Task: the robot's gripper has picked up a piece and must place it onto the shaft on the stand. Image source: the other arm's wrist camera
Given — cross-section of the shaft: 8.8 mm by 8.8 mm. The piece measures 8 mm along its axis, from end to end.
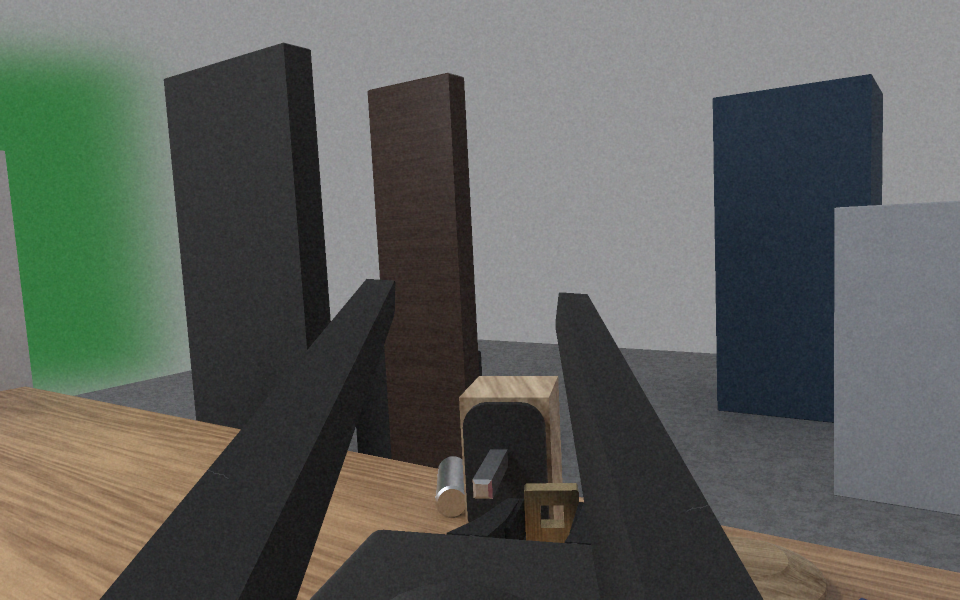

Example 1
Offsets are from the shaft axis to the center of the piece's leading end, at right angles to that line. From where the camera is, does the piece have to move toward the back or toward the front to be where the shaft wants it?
back
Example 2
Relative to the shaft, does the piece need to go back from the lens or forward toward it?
Back from the lens, 11.6 mm.
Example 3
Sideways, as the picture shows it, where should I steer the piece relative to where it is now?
Further left
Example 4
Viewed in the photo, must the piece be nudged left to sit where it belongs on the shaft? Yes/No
Yes
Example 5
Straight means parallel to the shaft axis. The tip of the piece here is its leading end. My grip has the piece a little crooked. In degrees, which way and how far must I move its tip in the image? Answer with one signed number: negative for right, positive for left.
-6.0°
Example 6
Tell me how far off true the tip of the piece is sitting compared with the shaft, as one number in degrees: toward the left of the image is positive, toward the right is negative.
6.0°
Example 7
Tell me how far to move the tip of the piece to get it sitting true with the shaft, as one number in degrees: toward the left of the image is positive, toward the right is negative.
-6.0°
